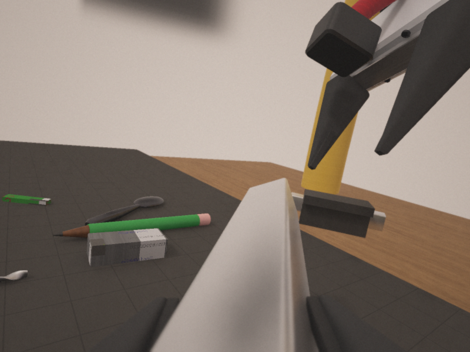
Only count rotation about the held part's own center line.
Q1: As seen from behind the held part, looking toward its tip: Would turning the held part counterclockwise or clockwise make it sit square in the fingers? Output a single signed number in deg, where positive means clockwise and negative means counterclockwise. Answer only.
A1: 17

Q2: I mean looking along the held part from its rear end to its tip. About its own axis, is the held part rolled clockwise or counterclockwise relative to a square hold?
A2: counterclockwise

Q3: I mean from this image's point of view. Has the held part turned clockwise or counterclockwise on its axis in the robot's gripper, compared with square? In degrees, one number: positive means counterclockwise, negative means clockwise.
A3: 17
